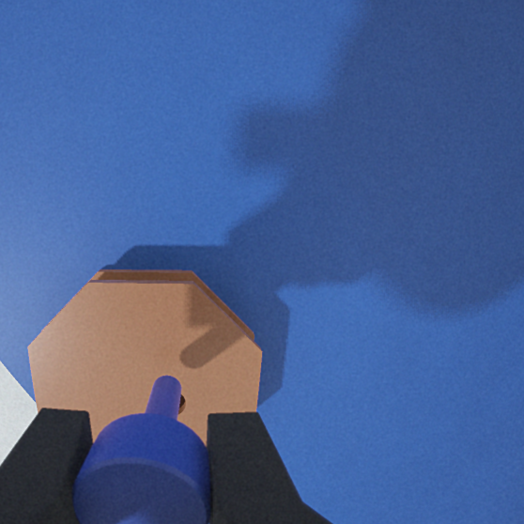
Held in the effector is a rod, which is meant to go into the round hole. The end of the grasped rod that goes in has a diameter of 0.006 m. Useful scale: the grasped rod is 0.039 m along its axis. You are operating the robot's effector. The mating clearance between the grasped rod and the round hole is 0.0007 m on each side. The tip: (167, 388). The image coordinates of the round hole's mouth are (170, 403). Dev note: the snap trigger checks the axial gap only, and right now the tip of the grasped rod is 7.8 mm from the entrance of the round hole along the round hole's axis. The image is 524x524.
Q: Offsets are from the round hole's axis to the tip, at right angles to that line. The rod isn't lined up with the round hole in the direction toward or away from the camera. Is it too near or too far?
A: Too near
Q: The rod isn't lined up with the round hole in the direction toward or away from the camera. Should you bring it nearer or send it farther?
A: Farther
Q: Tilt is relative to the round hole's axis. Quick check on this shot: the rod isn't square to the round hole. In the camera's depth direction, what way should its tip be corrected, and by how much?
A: Toward the camera, 5°
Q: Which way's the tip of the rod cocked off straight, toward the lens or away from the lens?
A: Away
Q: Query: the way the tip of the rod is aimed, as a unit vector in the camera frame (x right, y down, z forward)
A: [0.06, -0.12, 0.99]
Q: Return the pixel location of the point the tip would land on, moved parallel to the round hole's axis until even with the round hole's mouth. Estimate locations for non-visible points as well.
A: (168, 371)
